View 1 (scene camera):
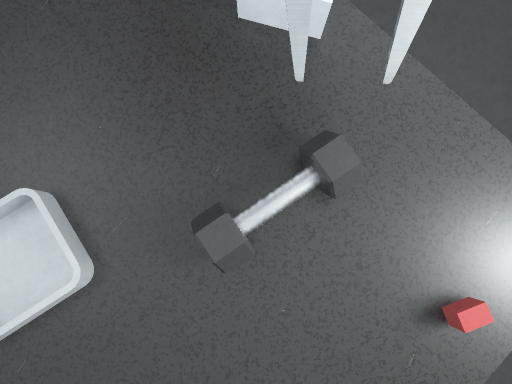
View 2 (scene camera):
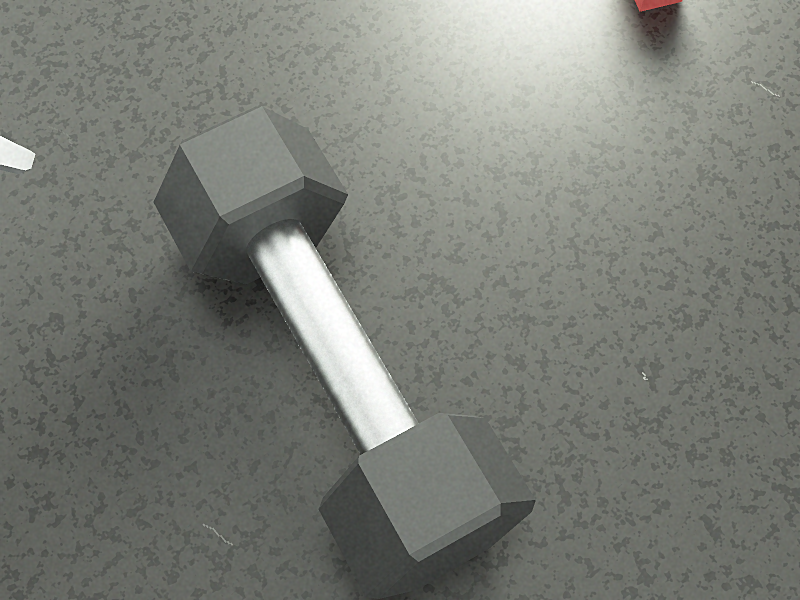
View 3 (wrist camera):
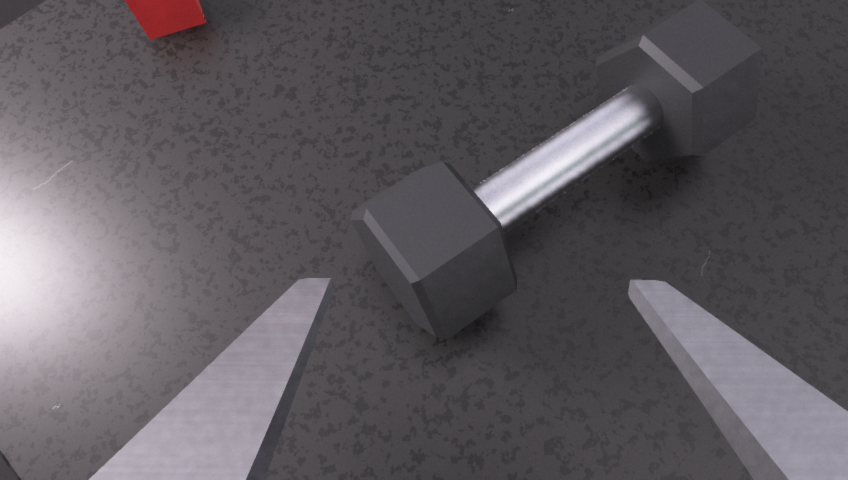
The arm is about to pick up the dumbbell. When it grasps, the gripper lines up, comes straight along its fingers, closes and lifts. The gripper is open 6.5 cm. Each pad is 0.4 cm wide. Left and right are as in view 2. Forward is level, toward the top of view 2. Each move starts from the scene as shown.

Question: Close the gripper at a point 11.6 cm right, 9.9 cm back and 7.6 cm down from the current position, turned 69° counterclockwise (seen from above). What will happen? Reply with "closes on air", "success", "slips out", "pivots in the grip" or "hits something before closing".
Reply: hits something before closing

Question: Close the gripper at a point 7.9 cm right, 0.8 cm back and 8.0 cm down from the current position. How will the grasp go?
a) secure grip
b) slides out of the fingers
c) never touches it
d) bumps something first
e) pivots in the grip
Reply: b

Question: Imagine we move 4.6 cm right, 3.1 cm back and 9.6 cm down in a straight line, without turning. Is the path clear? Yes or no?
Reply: No

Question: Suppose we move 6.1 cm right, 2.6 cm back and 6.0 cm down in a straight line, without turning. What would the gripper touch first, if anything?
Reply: Nothing

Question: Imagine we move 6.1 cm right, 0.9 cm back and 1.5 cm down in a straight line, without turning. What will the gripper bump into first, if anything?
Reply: Nothing
